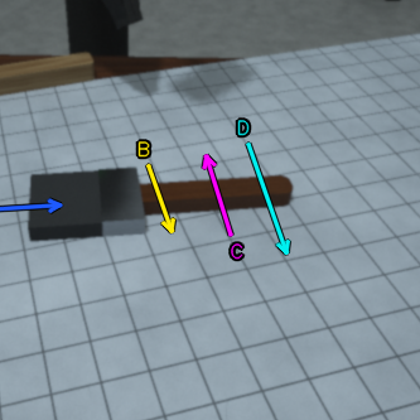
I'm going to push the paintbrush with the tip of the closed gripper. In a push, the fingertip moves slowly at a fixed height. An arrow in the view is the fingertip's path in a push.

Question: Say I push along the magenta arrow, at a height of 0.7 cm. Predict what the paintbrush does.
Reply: It slides, and turns counterclockwise by about 40° (seen from above).
